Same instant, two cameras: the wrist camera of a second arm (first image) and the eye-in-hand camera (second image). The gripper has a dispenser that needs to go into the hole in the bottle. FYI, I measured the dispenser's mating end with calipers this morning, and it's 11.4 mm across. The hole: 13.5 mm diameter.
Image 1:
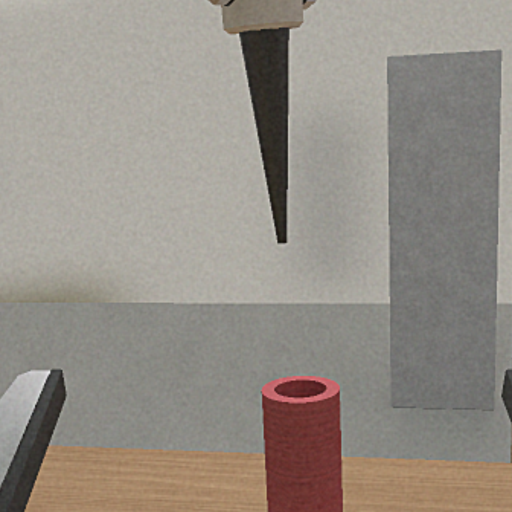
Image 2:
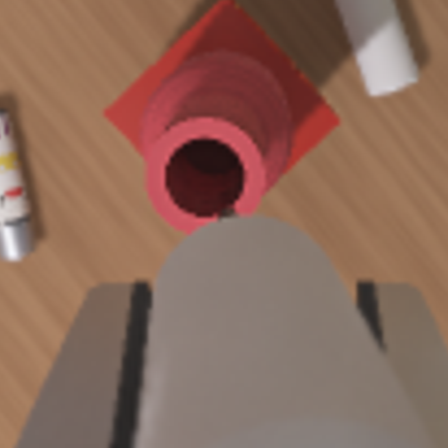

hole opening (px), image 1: (300, 388)
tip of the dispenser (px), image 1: (282, 243)
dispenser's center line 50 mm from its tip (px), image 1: (263, 24)
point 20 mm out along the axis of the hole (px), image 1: (297, 312)
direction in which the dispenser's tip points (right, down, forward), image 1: [0.09, 0.96, 0.27]
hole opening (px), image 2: (205, 177)
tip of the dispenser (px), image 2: (227, 215)
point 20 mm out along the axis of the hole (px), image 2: (199, 197)
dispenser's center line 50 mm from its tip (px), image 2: (247, 310)
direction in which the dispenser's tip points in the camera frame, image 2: [-0.04, -0.15, 0.99]
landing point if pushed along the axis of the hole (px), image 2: (232, 174)
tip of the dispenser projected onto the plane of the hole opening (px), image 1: (288, 393)
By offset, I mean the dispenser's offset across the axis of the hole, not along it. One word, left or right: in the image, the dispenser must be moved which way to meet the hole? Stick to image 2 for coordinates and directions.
left
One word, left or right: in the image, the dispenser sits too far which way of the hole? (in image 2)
right
